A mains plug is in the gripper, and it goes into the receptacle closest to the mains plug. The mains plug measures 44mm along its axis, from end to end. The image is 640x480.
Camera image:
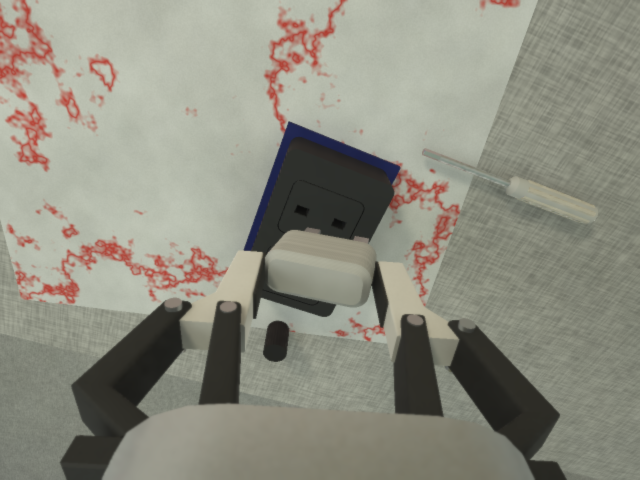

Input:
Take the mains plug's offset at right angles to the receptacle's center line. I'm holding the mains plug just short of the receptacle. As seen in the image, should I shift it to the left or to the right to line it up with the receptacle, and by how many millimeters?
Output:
To the left, 8.0 mm

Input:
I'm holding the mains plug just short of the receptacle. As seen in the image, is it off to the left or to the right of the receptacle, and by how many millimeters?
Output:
To the right, 8.0 mm

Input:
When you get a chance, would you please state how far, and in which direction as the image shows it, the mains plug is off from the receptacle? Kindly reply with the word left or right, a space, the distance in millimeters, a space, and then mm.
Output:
right 8.0 mm

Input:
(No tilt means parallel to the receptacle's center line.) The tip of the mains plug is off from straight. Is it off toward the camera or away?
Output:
away

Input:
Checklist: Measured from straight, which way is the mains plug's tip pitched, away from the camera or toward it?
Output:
The tip is pitched 7° away from the camera.

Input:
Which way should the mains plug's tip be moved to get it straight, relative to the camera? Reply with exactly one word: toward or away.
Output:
toward

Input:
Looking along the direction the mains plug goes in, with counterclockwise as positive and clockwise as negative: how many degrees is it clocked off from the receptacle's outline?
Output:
17°

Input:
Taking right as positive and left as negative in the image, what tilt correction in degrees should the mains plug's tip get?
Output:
-13°

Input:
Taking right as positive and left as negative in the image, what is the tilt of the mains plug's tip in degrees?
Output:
13°

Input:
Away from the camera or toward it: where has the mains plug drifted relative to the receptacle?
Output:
Toward it

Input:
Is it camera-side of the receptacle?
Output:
Yes.

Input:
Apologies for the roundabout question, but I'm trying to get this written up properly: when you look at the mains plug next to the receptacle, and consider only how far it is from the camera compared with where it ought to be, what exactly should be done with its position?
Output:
Move it farther from the camera
